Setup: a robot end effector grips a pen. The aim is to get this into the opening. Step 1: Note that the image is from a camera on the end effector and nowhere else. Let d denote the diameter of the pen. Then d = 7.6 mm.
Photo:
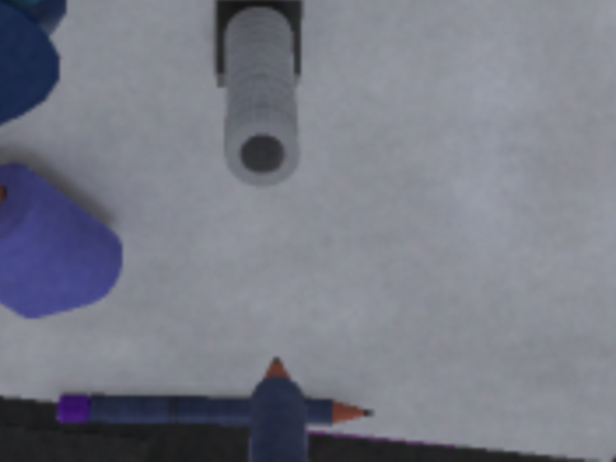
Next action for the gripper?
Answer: Tilt the pen's rear end 18° away from the camera, pivoting on its leading end. Shift the pen 1.1 mm left and 9.0 mm away from the camera. Then push it straight in.
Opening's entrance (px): (262, 154)
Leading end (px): (276, 358)
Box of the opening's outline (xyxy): [239, 134, 284, 173]
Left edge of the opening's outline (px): (239, 155)
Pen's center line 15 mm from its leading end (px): (277, 410)
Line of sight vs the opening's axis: 36°
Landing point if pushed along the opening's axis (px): (266, 112)
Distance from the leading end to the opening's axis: 9.1 mm
